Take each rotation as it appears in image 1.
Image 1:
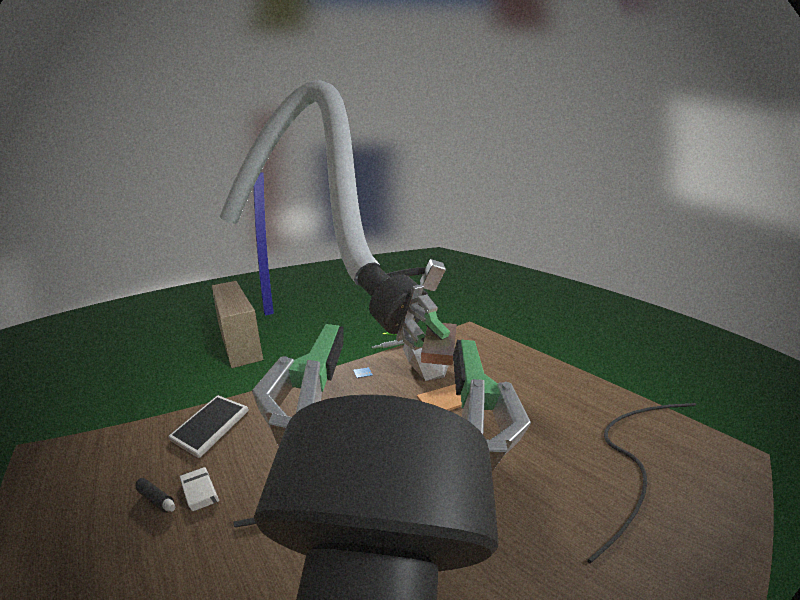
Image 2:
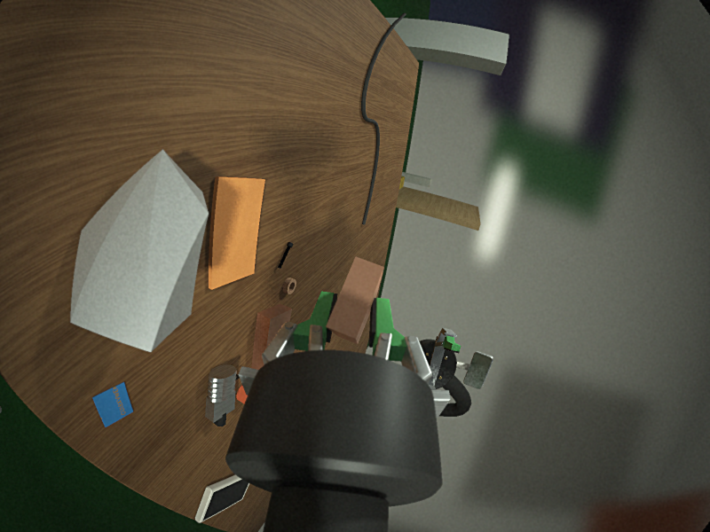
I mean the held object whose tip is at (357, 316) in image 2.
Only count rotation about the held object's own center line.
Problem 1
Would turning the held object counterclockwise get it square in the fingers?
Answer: no

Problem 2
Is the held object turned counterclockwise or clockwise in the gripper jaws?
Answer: counterclockwise
